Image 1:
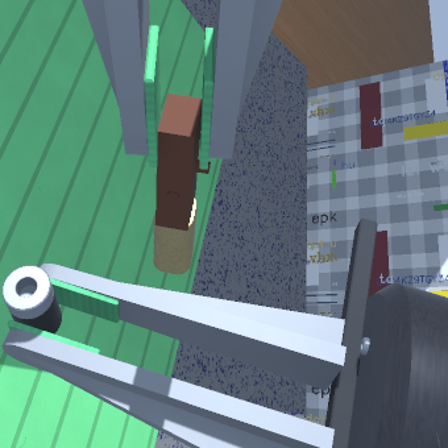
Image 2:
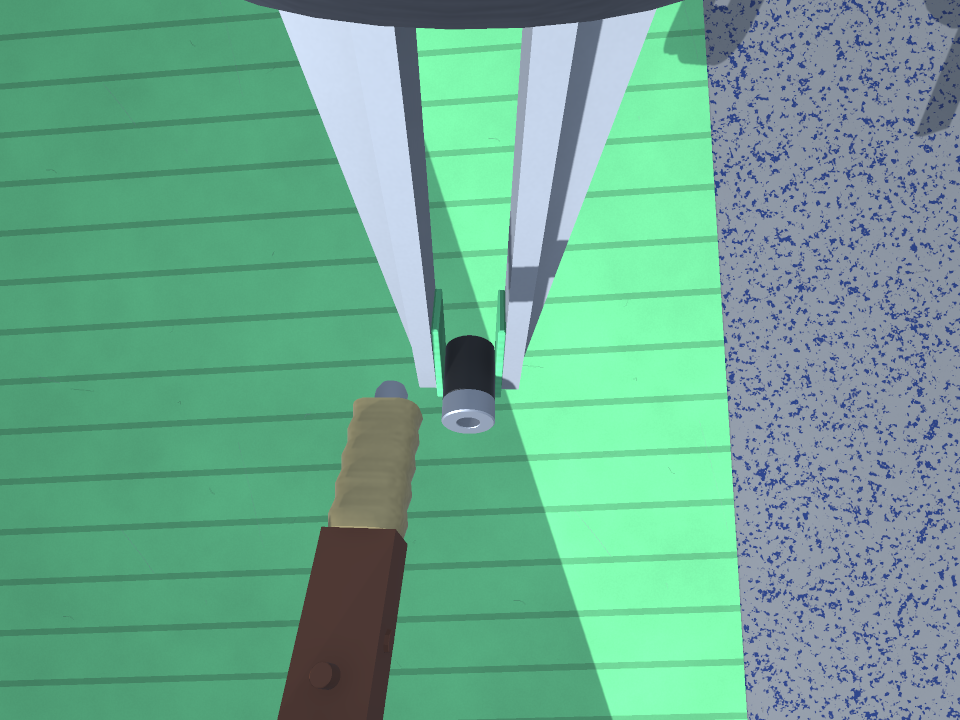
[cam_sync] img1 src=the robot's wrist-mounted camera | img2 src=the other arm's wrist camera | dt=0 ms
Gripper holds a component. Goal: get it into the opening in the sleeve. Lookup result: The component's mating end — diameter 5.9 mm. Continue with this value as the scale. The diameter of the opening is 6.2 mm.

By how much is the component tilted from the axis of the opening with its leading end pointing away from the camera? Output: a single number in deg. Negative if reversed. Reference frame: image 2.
1.3

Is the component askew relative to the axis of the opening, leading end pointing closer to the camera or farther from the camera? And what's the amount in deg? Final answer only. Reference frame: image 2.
Farther, 1.3°

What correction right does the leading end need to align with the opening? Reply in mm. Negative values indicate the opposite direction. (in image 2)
17

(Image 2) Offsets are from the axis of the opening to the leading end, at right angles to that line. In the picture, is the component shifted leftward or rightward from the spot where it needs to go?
It's shifted leftward.

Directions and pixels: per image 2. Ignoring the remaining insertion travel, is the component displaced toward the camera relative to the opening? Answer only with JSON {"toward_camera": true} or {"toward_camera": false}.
{"toward_camera": true}

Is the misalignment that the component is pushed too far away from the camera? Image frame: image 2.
No
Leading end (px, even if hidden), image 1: (173, 264)
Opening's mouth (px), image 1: (26, 286)
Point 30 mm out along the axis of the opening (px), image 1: (5, 235)
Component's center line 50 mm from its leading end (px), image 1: (178, 151)
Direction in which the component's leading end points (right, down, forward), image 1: [-0.03, 0.68, 0.73]
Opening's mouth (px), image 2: (468, 422)
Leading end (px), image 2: (393, 386)
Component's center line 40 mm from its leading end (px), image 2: (348, 628)
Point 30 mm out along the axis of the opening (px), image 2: (465, 538)
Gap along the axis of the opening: 13 mm
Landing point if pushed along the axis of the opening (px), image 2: (399, 330)
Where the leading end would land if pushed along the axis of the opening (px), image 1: (173, 284)
